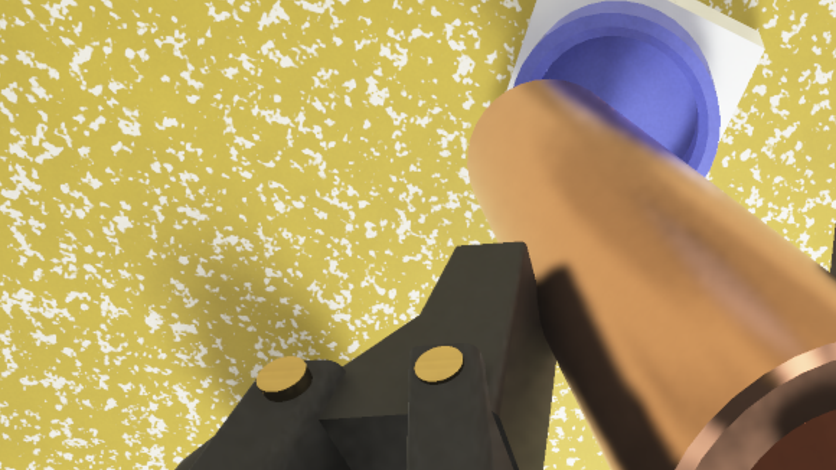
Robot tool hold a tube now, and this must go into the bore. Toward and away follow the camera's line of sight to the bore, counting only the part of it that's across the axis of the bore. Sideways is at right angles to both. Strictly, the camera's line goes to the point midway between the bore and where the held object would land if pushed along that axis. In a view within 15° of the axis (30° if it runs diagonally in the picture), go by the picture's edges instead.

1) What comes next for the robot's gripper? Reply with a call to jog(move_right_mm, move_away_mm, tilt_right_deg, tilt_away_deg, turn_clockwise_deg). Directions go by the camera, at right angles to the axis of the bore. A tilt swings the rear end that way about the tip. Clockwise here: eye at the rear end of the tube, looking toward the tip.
jog(10.1, -6.4, -20, 8, 0)
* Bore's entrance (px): (615, 127)
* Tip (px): (550, 163)
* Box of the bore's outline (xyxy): [531, 37, 698, 206]
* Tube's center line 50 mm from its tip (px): (636, 268)
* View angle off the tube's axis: 21°
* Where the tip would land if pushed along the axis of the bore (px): (560, 139)
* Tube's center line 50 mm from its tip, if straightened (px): (501, 280)
